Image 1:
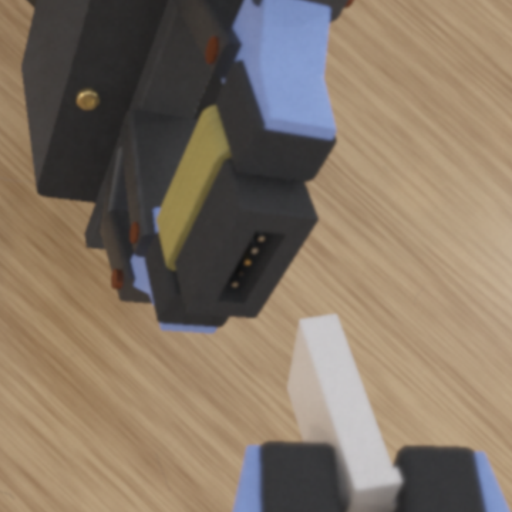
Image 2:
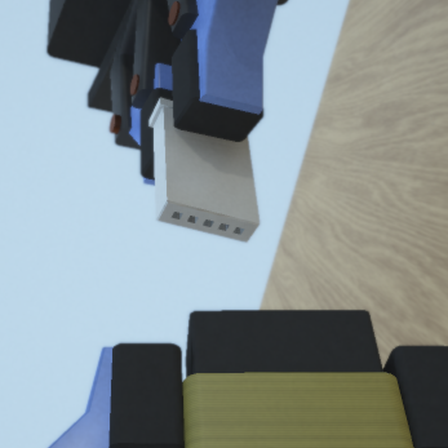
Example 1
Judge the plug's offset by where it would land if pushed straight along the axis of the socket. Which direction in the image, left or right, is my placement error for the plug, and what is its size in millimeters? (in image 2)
Left, 8.7 mm
